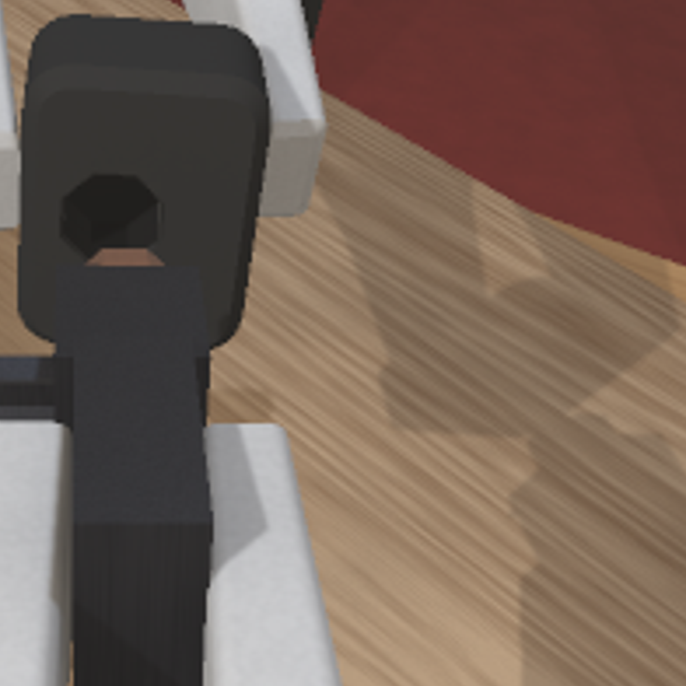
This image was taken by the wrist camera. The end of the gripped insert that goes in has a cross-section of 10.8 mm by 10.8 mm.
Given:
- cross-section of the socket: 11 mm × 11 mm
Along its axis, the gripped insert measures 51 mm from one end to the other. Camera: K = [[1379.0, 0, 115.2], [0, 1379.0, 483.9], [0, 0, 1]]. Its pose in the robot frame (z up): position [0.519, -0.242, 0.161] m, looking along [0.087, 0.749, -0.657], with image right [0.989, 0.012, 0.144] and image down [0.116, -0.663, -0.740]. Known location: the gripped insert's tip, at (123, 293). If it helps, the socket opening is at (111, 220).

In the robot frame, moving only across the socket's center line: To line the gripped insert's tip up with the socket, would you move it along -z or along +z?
-z
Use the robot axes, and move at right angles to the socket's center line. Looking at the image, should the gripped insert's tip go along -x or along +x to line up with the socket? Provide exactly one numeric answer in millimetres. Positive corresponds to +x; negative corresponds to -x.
-1.1
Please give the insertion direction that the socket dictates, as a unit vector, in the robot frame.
[0.00, 1.00, -0.03]
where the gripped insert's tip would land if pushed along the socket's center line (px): (124, 206)
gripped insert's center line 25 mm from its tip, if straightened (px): (122, 444)
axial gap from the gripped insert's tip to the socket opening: 18.4 mm
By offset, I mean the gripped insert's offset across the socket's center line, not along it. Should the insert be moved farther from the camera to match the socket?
Yes
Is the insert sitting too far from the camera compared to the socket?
No
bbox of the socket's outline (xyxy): [63, 176, 161, 263]
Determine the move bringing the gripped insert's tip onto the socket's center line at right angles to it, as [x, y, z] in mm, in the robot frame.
[-1.1, -0.1, -2.0]
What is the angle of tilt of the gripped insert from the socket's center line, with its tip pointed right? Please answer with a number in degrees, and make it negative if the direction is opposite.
-1.4
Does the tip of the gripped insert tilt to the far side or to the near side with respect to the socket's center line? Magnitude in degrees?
far side, 3.5 degrees
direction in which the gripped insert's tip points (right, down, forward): [-0.02, -0.60, 0.80]
